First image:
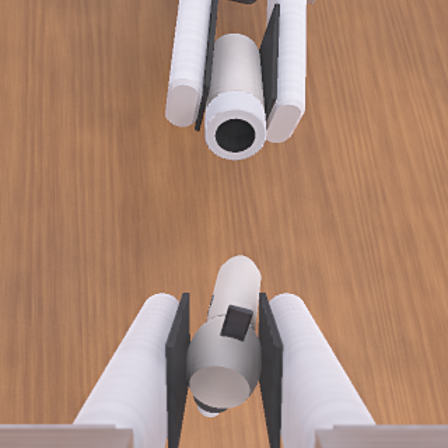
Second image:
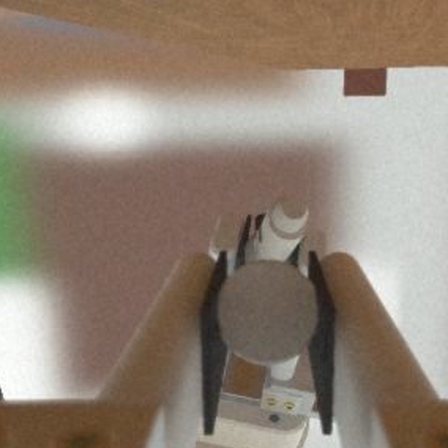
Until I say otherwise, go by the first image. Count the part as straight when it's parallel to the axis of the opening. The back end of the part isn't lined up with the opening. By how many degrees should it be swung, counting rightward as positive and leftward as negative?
+7°
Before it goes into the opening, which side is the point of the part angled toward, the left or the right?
It's angled toward the right.
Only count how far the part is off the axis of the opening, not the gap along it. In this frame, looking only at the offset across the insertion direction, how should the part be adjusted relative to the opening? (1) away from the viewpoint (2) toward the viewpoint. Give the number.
2
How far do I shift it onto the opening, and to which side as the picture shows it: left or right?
0.8 mm to the left
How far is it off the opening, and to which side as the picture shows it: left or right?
0.8 mm to the right
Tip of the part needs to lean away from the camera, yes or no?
No
